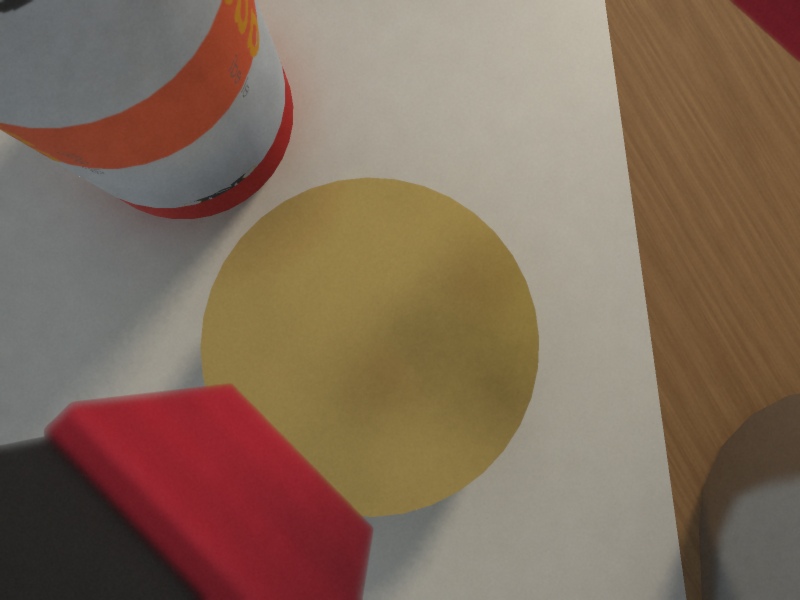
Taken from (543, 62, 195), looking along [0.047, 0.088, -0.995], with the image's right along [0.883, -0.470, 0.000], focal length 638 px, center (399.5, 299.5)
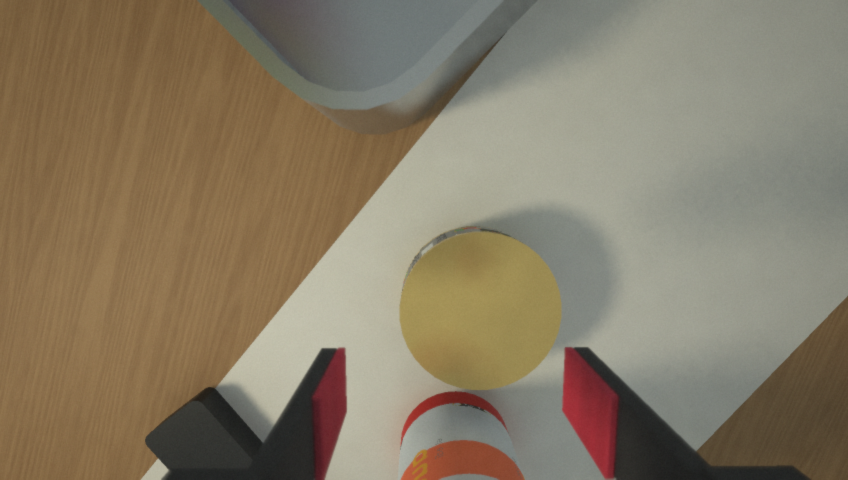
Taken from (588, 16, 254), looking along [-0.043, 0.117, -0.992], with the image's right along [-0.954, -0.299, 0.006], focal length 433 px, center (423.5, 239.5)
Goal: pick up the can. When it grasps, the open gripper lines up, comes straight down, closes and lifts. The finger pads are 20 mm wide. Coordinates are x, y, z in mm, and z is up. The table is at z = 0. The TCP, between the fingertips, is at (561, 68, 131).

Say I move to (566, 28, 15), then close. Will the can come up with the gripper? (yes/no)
no

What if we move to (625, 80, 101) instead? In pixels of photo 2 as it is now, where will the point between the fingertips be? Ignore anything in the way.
(271, 323)

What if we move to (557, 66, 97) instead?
(460, 337)

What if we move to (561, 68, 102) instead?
(448, 344)
